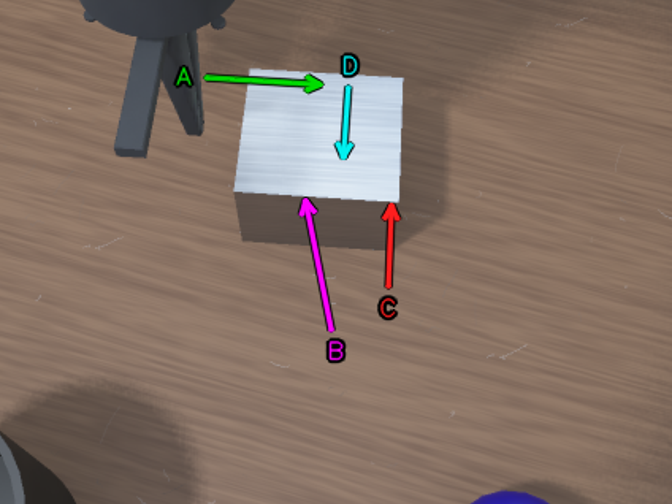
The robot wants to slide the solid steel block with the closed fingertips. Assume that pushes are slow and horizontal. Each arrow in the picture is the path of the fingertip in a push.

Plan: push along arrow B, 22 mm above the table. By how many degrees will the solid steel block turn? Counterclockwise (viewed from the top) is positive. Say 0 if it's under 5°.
-7
